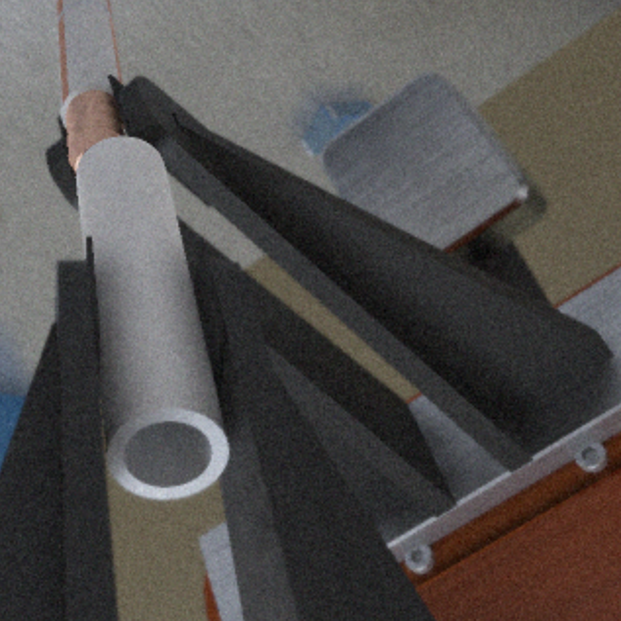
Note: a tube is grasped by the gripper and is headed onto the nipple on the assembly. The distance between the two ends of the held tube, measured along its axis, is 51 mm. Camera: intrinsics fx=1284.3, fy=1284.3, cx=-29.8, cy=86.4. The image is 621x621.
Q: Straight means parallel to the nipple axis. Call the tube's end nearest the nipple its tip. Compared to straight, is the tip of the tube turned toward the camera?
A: Yes
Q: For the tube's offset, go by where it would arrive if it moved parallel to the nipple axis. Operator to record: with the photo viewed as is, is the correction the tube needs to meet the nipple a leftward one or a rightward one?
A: Leftward
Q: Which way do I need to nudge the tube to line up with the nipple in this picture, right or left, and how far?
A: Left, 2.6 mm
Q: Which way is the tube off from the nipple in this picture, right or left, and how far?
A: Right, 2.6 mm
